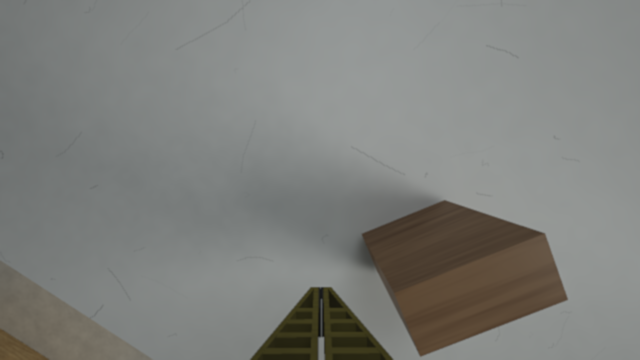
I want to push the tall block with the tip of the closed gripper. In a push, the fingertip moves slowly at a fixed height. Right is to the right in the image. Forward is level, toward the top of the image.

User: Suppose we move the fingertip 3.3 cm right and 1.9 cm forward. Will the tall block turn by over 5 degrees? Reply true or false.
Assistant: true

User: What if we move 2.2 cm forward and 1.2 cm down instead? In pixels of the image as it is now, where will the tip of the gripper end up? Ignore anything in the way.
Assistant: (320, 245)

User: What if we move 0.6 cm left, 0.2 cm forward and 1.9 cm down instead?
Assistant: (309, 276)

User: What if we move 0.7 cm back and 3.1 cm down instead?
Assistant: (320, 280)
